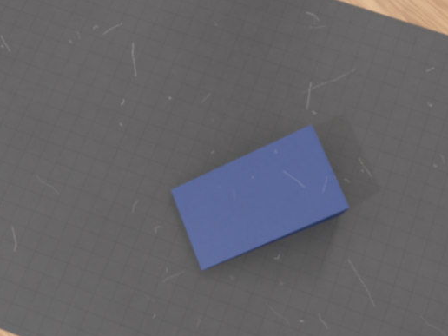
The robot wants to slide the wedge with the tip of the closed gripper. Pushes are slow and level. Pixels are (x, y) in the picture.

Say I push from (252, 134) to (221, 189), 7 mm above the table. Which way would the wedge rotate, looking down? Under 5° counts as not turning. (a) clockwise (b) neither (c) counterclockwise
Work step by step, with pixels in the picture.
In the picture, it goes mostly down.
The center of mass is at (273, 193).
The push's line passes left of the center of mass.
Pushing down, left of the center of mass, turns it counterclockwise.
Answer: c
